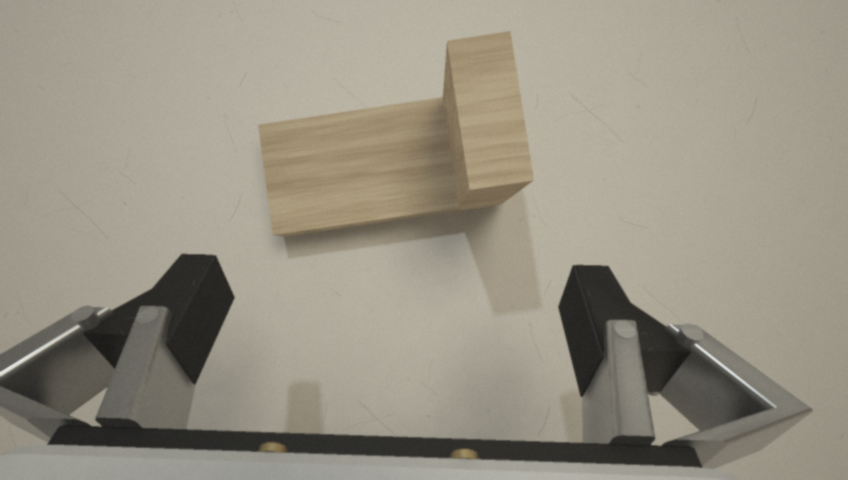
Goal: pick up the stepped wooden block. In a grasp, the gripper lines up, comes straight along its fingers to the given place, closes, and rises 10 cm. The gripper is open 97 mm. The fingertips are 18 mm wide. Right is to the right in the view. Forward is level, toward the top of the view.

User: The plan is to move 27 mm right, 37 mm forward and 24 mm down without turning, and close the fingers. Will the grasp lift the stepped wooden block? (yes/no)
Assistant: yes

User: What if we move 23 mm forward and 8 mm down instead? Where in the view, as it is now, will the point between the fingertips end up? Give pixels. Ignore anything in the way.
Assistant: [396, 206]
